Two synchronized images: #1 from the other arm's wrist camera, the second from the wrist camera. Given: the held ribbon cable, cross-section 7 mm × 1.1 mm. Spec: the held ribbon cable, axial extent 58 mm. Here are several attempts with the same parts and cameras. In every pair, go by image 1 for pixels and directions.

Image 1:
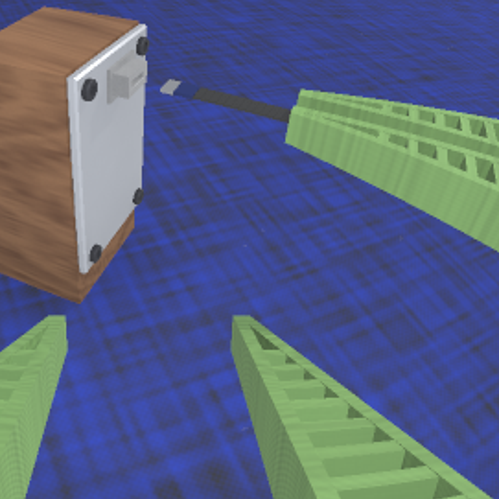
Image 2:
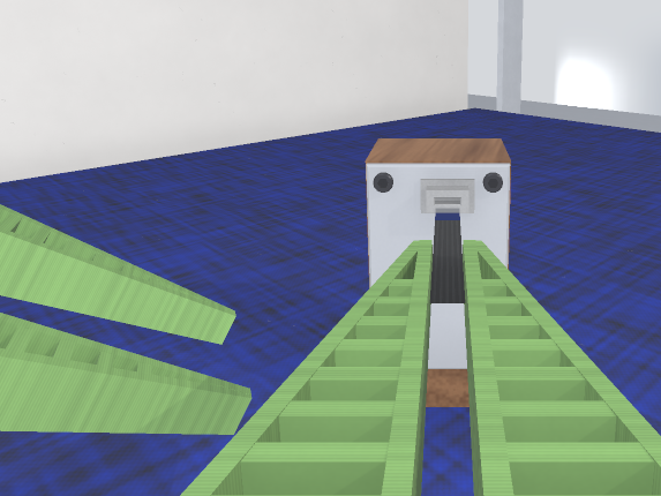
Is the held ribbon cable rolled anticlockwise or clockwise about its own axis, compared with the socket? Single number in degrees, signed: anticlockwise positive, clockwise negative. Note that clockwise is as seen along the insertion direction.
0
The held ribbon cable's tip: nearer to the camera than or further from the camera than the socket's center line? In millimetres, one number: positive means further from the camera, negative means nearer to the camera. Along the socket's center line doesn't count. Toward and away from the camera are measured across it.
0.0
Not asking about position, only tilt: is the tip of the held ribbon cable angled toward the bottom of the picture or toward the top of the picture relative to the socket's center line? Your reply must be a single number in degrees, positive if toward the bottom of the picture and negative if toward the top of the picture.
0
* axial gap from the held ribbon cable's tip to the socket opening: 8.7 mm

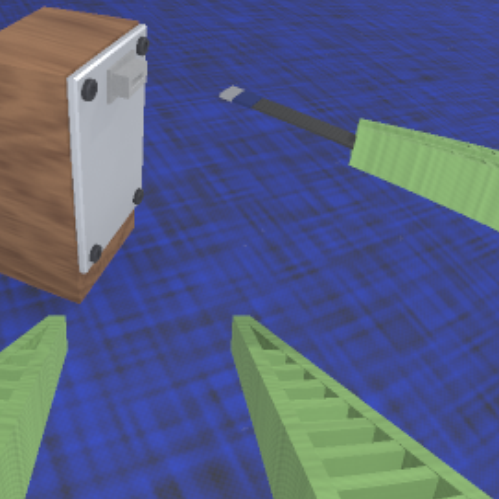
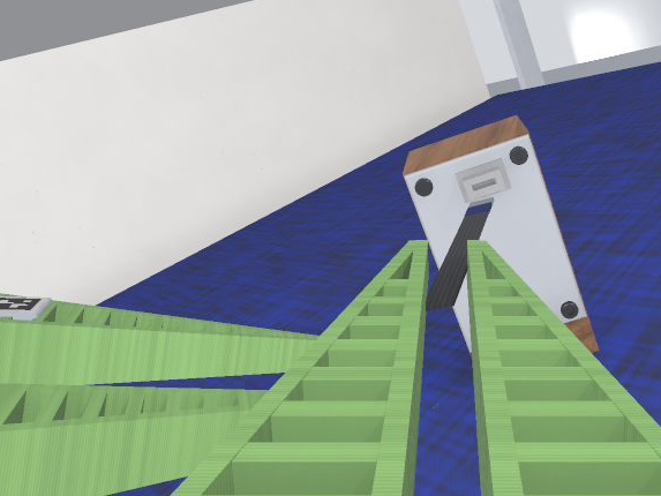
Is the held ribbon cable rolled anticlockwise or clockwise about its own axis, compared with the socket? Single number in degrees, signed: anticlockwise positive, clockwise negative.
0
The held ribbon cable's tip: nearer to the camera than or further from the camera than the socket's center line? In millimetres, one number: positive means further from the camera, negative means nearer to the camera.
-2.7
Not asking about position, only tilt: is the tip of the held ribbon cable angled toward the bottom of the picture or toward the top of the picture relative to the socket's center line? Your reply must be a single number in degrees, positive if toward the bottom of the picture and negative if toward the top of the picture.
-6
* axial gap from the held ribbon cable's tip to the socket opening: 27.6 mm

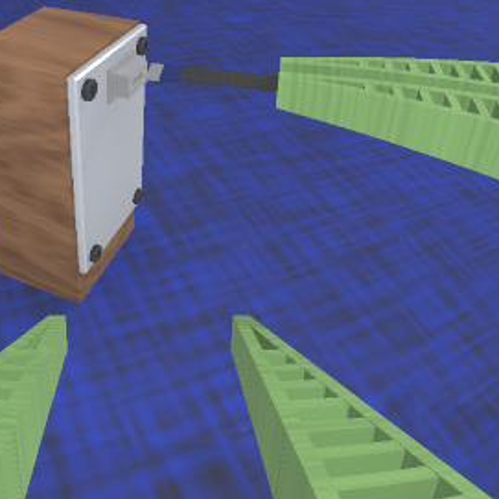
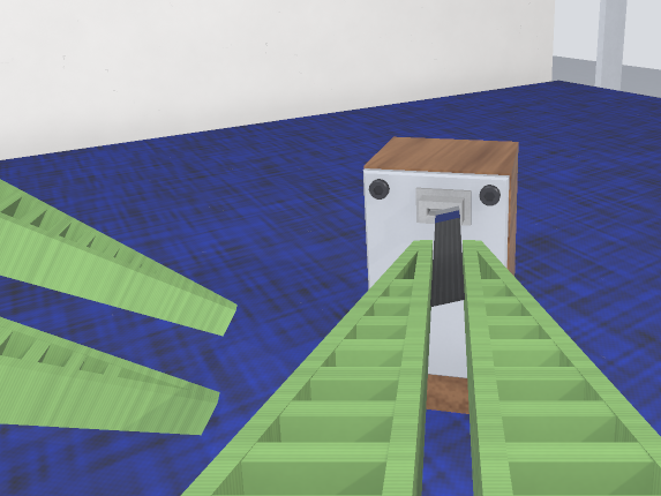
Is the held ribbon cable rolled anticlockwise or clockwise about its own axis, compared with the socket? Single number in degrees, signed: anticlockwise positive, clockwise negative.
13
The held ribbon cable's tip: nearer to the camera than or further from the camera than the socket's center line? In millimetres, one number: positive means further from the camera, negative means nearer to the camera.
1.4
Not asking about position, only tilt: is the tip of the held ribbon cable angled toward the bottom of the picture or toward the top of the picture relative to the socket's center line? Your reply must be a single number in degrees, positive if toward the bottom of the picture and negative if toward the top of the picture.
8
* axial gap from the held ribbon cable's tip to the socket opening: 2.2 mm

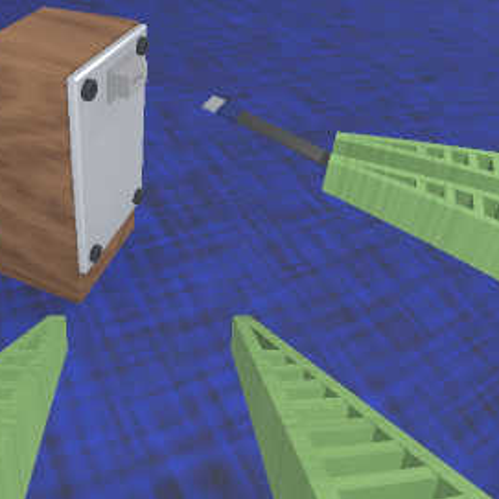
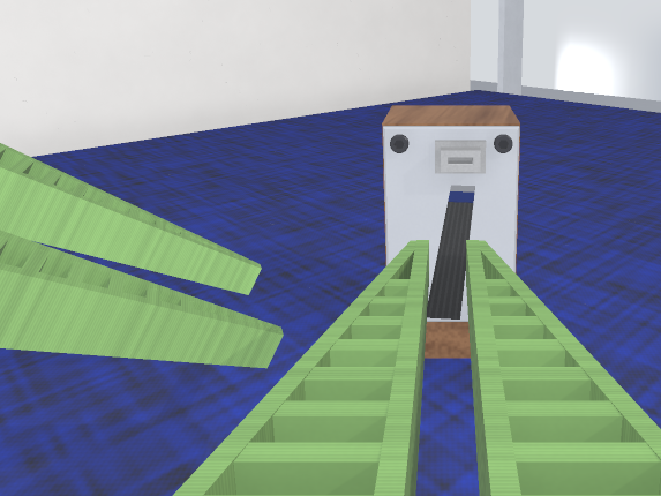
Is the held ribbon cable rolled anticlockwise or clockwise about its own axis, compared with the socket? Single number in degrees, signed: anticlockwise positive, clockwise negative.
0
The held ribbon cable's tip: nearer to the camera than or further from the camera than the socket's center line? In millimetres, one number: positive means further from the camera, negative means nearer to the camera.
1.2
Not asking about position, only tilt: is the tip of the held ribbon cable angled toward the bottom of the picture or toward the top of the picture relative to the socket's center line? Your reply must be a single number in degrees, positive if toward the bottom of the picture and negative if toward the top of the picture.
-11
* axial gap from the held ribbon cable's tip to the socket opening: 22.3 mm

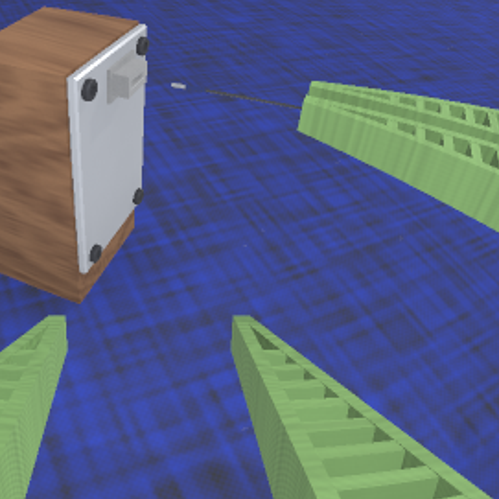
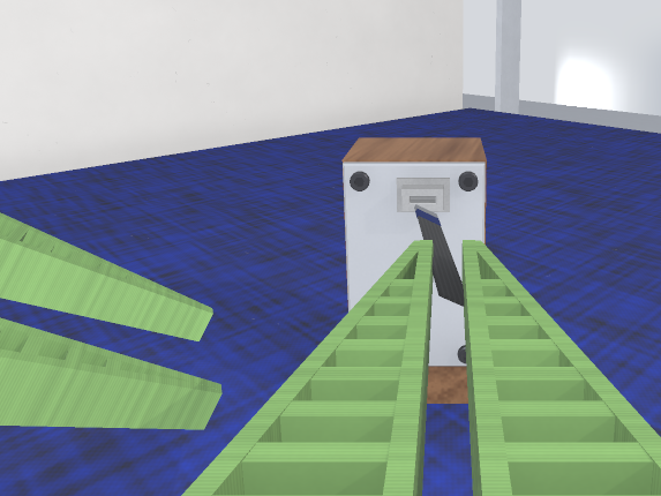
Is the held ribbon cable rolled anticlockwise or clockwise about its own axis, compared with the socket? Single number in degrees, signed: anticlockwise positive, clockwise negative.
-28
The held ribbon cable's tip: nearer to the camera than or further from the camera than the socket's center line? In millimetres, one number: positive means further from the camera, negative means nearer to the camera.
1.1
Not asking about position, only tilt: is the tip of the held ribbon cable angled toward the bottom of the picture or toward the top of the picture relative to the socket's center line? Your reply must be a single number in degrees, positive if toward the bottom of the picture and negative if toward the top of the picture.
4
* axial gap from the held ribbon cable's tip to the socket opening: 11.0 mm
